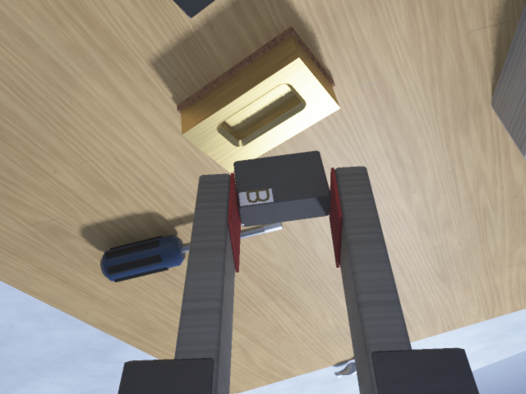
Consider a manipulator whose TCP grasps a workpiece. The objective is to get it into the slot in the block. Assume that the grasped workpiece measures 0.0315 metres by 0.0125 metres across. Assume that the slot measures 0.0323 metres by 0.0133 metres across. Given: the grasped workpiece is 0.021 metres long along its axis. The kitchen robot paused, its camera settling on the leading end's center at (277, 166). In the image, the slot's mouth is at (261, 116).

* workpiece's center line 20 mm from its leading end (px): (285, 209)
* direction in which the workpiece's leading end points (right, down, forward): [-0.12, -0.79, 0.61]
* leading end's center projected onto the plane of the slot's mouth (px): (266, 115)
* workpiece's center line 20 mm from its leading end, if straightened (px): (286, 209)
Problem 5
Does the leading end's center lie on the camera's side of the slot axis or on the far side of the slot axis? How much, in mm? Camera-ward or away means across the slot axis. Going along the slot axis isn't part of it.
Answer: camera's side, 0.3 mm
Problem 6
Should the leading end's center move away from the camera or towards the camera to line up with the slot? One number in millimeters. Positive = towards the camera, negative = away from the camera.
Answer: -0.3
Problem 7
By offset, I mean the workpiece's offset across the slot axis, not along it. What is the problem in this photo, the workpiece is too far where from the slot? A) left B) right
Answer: B
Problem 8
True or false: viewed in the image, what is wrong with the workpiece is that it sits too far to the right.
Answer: True
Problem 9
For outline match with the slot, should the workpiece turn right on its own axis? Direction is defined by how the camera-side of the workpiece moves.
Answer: no
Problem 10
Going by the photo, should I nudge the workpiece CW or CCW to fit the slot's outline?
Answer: Nudge it 32° CCW.
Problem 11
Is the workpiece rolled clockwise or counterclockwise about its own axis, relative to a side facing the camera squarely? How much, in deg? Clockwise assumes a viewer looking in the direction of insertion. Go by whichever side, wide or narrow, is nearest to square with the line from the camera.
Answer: clockwise, 5 degrees
